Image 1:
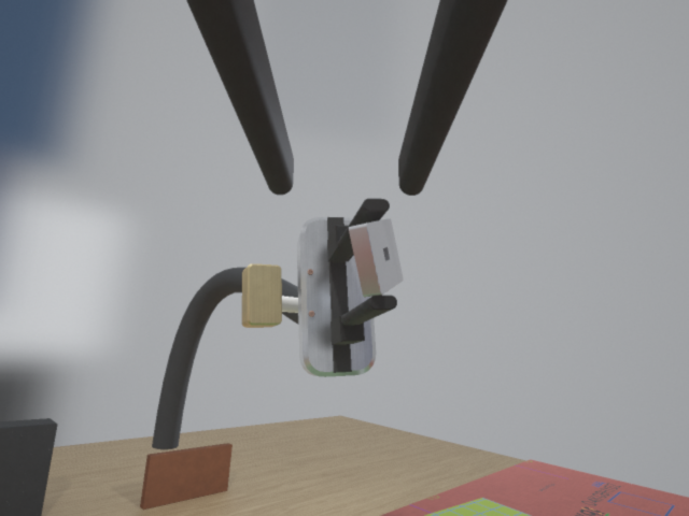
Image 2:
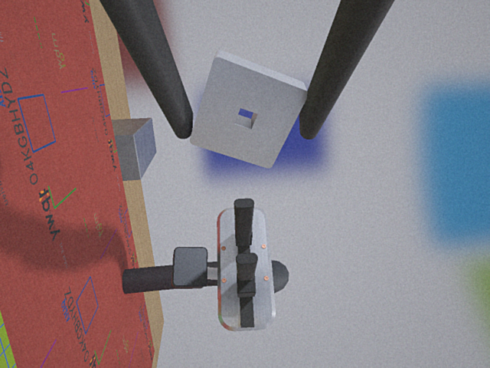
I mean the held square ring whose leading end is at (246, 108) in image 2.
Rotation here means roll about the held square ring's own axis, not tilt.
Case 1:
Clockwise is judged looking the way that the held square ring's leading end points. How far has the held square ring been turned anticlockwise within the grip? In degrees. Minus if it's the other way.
-20.2

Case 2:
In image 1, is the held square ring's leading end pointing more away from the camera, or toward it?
toward
